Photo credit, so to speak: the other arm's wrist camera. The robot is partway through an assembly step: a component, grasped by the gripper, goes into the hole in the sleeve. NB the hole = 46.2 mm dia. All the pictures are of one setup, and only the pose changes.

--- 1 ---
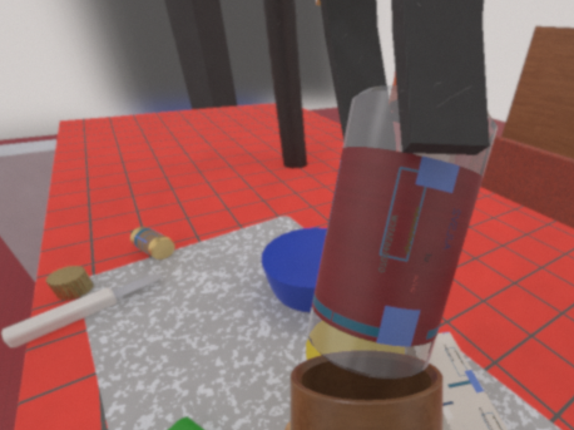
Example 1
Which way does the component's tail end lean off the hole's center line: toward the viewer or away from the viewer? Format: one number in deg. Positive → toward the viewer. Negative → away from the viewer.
11
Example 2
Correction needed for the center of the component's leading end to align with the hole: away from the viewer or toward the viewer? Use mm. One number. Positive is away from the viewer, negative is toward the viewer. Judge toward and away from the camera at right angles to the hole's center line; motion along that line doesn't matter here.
-0.6
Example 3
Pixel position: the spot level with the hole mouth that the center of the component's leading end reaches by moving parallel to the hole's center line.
[367, 369]

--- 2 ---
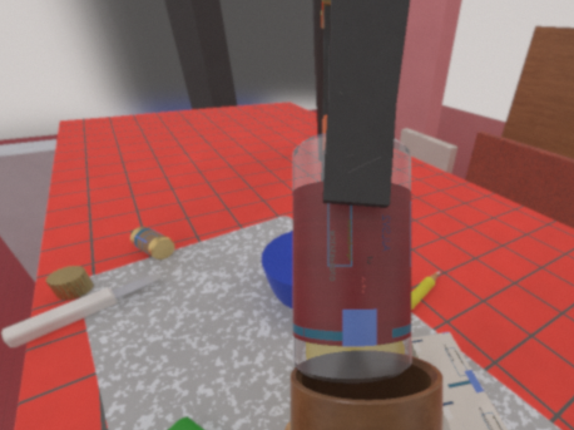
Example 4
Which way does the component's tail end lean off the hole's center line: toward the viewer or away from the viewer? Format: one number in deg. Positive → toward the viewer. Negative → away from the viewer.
-1
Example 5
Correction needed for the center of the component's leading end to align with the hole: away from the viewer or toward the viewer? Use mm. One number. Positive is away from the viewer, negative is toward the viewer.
-6.3
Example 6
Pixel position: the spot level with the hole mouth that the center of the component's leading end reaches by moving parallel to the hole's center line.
[352, 364]

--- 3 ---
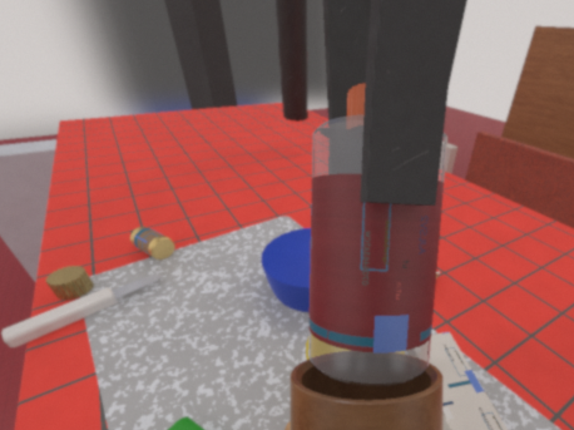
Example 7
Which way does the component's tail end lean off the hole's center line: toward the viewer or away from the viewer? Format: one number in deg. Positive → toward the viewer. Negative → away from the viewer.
8
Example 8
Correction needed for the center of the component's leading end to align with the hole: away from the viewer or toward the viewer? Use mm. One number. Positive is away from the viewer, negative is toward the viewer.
-4.8
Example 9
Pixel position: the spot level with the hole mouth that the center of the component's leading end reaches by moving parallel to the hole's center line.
[368, 366]

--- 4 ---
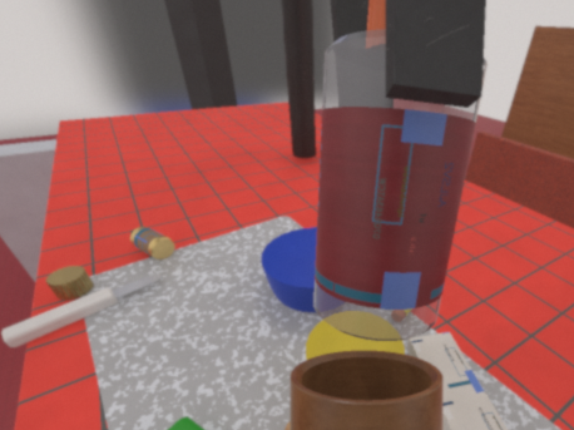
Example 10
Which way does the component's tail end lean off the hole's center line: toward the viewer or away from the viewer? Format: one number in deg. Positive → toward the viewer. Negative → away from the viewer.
19
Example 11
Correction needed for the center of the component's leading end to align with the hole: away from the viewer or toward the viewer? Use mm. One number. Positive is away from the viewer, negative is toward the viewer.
-2.3
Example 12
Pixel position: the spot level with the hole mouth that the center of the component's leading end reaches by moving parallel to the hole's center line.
[374, 368]

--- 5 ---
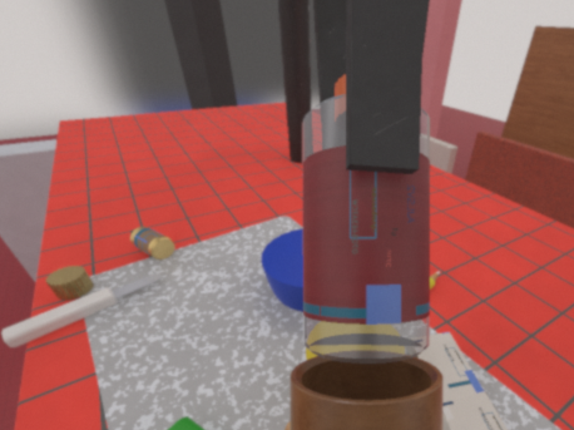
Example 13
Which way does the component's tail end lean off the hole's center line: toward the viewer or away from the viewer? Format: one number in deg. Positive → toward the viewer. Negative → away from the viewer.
0
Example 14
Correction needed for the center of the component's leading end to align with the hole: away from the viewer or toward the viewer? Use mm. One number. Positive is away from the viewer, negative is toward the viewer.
0.0
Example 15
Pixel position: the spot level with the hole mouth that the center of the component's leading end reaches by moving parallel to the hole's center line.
[365, 370]

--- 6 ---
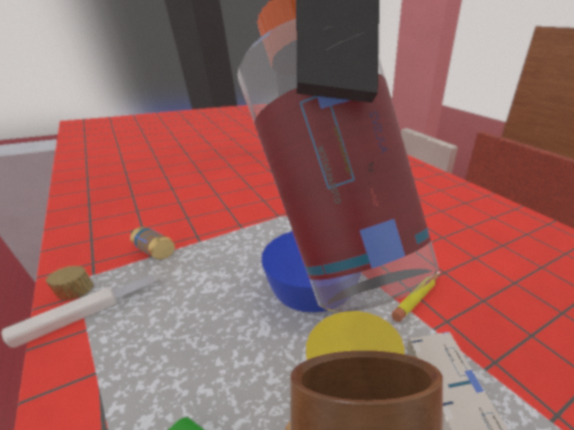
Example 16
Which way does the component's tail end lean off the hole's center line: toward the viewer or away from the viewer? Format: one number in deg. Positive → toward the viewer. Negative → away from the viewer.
10
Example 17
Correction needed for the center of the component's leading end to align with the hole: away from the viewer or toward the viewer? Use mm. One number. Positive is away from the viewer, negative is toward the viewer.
-1.3
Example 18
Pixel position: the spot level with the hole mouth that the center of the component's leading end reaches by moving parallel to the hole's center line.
[378, 369]
